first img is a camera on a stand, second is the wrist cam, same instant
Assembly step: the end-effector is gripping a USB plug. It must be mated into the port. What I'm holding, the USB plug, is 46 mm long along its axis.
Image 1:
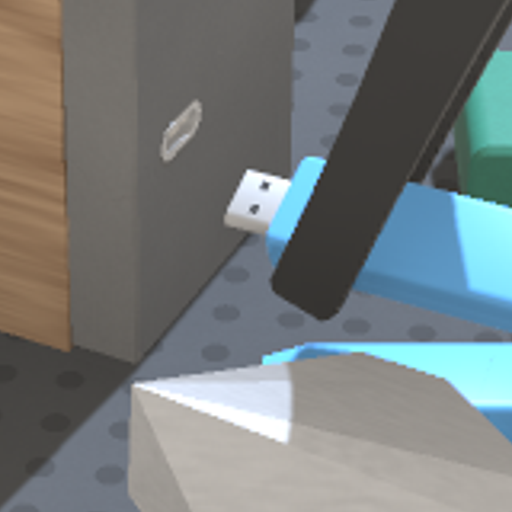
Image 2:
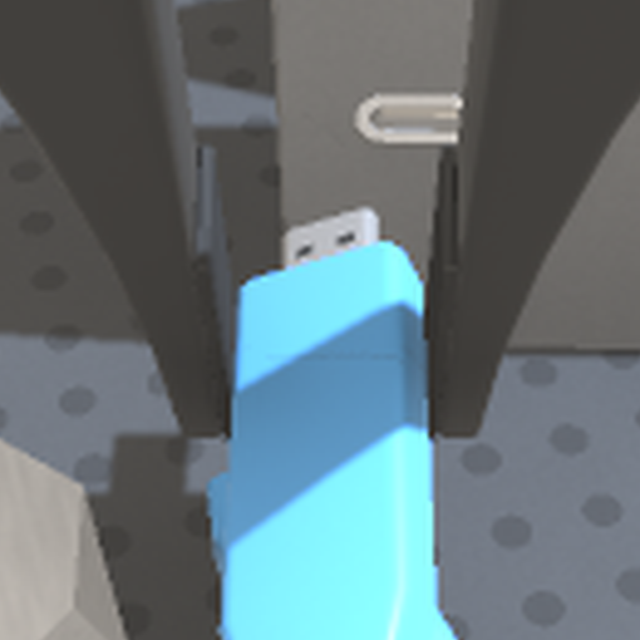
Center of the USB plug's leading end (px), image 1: [236, 197]
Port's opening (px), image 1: [181, 130]
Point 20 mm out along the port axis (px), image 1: [322, 170]
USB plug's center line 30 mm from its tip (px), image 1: [461, 256]
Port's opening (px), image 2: [418, 119]
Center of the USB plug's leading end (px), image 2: [330, 227]
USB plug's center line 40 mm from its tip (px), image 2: [327, 631]
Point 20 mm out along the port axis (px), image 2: [419, 281]
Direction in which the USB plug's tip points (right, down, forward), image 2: [0.00, -0.75, 0.66]
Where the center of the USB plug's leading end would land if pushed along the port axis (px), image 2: [335, 138]
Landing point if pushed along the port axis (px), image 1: [155, 173]

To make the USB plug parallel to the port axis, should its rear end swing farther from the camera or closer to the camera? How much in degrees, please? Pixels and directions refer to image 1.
Closer, 1°

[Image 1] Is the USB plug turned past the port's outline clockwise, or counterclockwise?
counterclockwise

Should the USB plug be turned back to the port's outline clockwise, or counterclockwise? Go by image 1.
clockwise

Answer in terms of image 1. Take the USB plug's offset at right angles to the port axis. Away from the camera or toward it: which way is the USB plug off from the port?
toward

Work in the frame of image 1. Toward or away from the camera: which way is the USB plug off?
Toward the camera

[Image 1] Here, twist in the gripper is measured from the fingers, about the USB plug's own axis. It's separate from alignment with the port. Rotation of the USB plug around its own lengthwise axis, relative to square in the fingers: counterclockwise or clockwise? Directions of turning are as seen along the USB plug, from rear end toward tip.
Counterclockwise

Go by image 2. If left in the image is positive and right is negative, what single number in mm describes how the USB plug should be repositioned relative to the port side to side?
-7.2 mm

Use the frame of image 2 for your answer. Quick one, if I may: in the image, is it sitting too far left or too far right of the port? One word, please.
left
